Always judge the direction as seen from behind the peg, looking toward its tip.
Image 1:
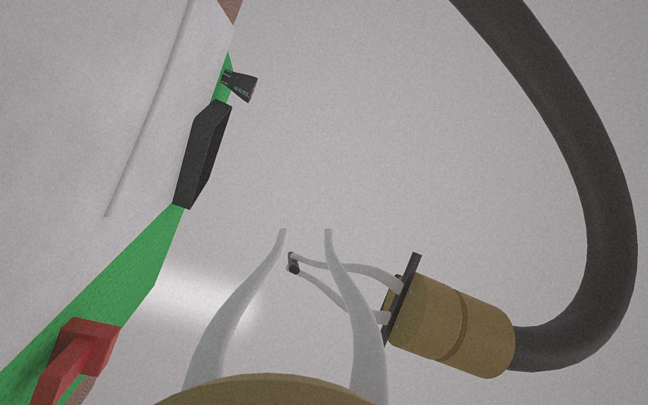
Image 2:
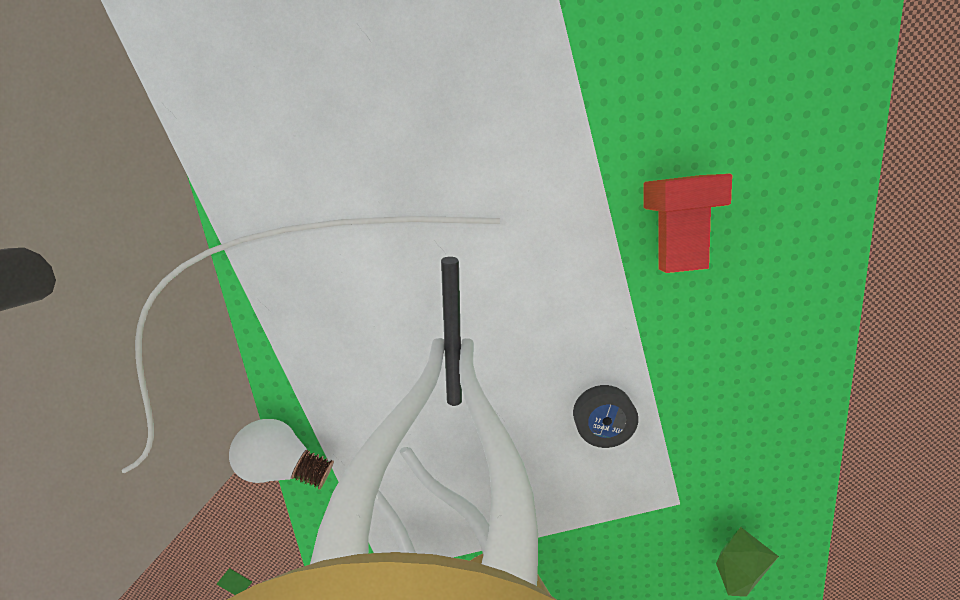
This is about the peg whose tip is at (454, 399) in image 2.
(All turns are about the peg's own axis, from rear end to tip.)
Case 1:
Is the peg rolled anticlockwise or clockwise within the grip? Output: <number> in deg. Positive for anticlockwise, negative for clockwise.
8
